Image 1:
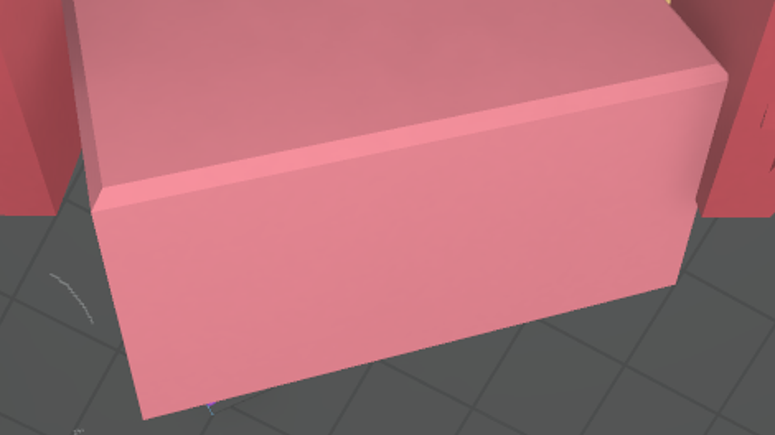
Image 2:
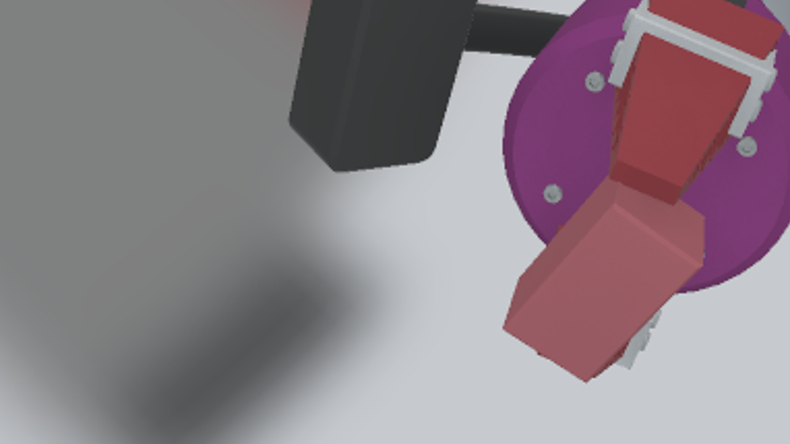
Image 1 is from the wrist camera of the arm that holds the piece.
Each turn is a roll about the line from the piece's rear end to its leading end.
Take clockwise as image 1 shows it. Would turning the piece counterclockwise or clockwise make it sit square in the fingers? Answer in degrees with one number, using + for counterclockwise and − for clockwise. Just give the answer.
-17
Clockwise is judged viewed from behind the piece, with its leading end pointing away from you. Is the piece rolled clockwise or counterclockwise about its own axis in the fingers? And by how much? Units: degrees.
counterclockwise, 17°
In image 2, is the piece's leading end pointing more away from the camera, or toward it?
toward
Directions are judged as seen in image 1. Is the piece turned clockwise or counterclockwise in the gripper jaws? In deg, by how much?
counterclockwise, 17°
